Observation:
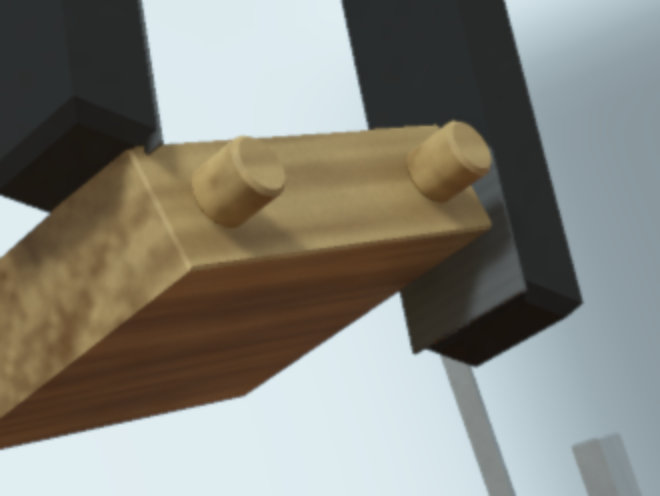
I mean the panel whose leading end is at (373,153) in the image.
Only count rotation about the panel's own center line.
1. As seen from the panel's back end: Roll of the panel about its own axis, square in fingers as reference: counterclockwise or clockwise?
clockwise
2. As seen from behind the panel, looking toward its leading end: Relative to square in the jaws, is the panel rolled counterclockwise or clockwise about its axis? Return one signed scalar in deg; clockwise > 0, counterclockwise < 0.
23.4
